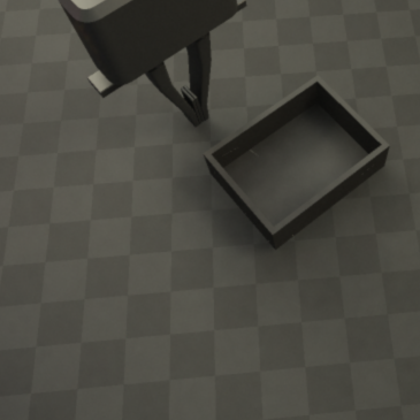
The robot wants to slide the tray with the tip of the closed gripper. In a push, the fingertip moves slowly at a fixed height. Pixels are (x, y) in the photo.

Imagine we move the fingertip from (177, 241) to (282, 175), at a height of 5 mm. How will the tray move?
It slides along with almost no turn.
